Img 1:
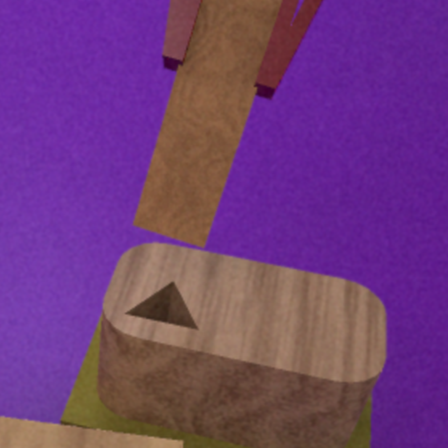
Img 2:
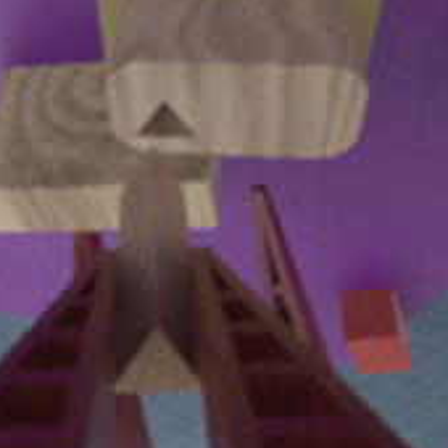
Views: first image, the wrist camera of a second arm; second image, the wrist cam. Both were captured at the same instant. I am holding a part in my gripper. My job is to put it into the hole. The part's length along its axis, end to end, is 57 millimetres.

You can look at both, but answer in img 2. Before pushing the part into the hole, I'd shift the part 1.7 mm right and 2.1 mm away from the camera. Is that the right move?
No. Swing the part's rear end 4° left and 25° away from the camera, pivoting on its tip. Then make that move, and slide it straight in.
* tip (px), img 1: (170, 232)
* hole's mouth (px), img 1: (165, 307)
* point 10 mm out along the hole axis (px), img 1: (171, 269)
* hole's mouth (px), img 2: (165, 125)
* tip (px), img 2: (152, 177)
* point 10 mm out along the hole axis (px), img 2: (162, 159)
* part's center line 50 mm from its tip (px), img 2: (156, 338)
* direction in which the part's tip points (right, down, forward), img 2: [-0.03, -0.39, 0.92]
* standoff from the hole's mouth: 16.7 mm
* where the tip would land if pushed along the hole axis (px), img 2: (159, 118)
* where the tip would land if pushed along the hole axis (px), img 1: (160, 299)

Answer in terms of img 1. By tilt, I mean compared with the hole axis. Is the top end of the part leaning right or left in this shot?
Right.

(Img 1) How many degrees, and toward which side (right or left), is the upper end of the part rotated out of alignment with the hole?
9° to the right
